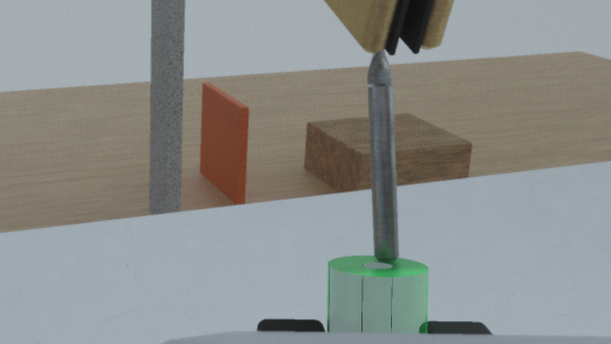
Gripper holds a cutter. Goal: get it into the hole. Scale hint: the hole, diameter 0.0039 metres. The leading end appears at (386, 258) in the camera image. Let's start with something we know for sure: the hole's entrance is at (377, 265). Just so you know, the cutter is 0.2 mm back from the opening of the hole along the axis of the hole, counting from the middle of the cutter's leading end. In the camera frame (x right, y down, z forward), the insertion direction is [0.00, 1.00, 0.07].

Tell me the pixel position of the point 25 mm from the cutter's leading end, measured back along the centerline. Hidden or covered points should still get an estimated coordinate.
(379, 74)
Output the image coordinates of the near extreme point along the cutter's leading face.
(386, 261)
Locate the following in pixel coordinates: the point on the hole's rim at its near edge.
(377, 268)
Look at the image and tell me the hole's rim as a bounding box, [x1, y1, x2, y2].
[362, 262, 392, 268]
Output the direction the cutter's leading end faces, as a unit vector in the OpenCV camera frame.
[0.06, 1.00, 0.08]
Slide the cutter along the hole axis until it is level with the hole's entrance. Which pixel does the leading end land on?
(386, 260)
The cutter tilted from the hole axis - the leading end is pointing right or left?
right
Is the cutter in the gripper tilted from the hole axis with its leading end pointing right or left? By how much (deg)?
right, 2.9°
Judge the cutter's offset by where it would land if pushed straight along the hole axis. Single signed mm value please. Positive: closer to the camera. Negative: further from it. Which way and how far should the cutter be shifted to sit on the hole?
3.7
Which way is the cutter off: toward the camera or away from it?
Away from the camera, 3.7 mm.
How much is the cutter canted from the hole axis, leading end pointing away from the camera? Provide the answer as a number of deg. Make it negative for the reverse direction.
1.5
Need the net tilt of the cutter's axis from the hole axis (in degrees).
3.3°
